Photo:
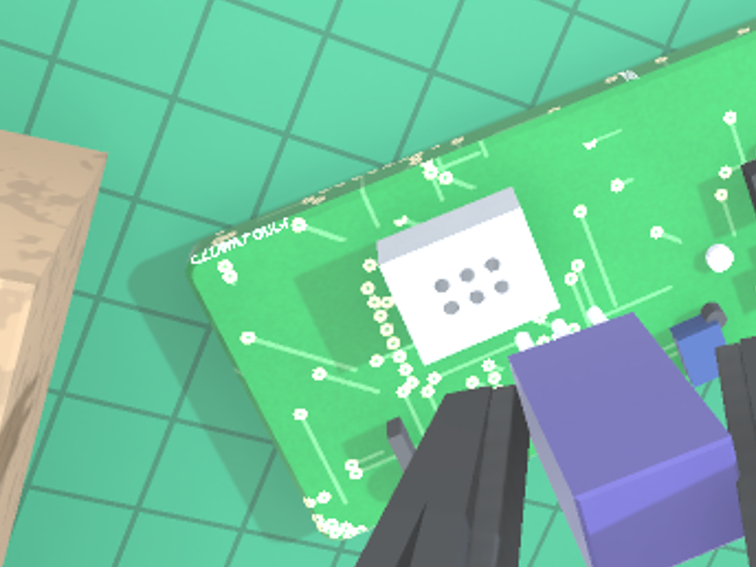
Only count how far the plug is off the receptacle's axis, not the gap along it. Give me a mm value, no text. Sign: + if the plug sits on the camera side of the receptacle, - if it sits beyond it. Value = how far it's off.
13.4
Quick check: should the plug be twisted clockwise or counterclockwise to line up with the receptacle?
counterclockwise
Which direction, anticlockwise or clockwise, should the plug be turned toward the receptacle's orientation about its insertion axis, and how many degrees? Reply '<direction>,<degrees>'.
anticlockwise,7
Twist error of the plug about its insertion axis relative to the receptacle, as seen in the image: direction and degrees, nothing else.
clockwise 7°
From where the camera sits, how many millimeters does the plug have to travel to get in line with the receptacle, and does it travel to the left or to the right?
7.5 mm, to the left
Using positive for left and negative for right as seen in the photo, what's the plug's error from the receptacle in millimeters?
-7.5 mm
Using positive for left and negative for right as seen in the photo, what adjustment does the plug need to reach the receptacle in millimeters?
+7.5 mm
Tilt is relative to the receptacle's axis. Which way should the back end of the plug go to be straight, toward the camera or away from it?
Away from the camera, by 4°.
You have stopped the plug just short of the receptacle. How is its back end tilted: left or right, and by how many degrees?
Right, 4°
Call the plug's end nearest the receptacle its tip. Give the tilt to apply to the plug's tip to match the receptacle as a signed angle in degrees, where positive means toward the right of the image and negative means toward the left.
+4°
